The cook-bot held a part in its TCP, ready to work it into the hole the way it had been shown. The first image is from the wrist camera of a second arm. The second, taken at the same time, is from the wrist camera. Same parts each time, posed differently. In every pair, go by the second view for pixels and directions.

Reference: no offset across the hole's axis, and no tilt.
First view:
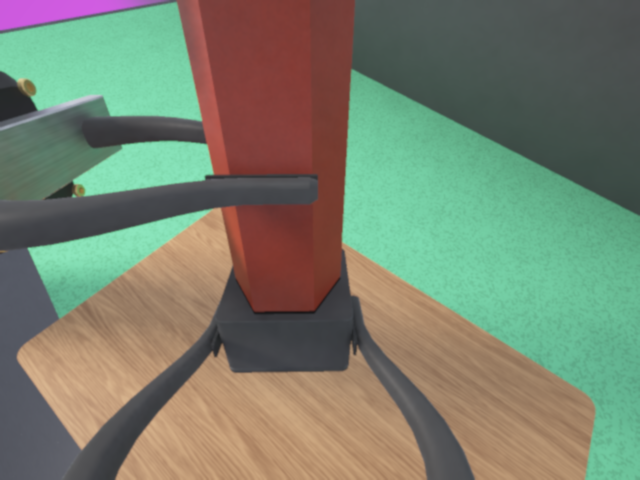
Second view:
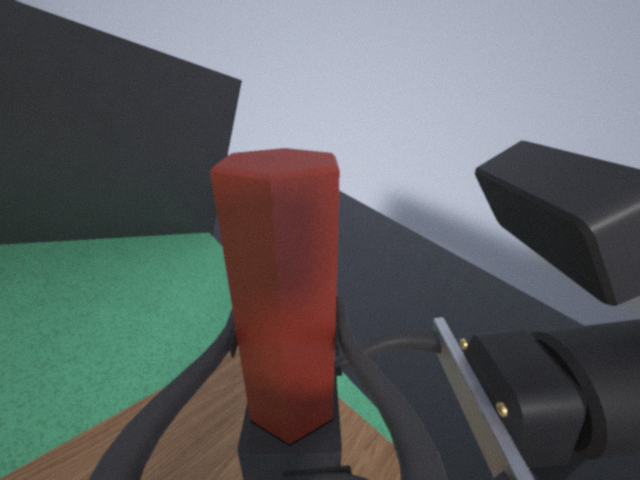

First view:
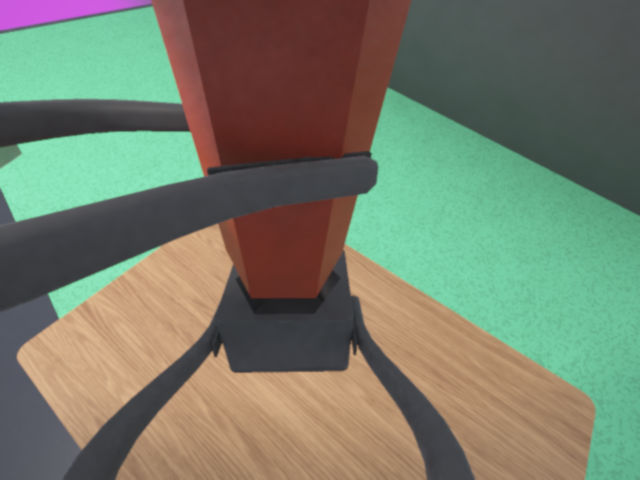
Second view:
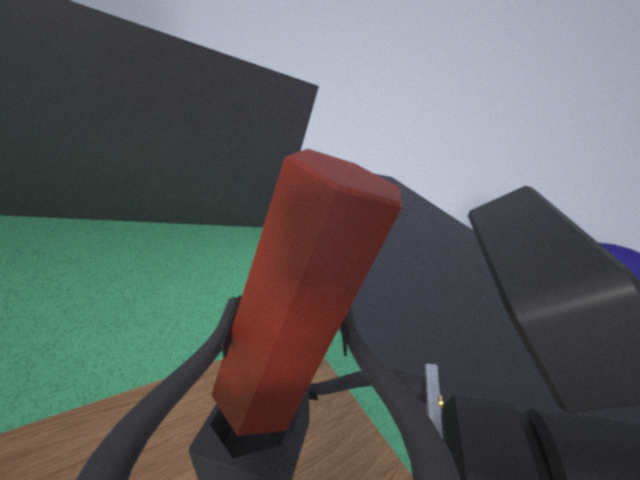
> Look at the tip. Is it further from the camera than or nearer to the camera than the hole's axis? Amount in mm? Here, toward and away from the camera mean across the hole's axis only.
nearer, 1.5 mm
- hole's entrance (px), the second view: (254, 413)

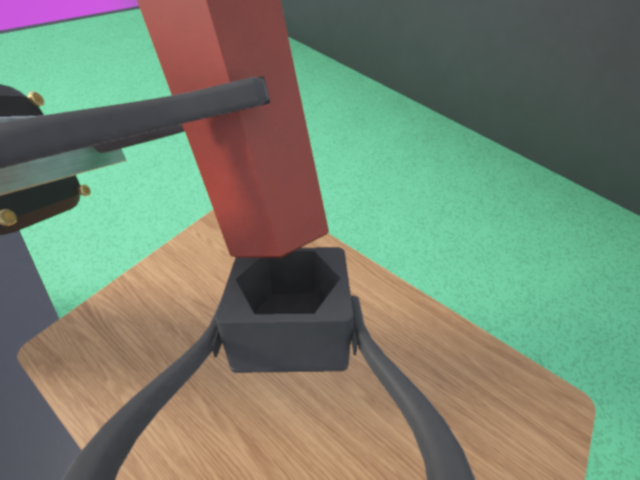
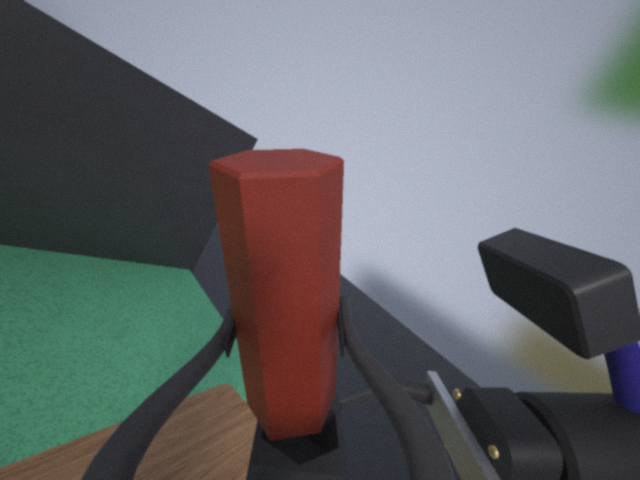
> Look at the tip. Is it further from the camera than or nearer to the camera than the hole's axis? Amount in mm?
nearer, 3.3 mm
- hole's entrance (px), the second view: (300, 423)
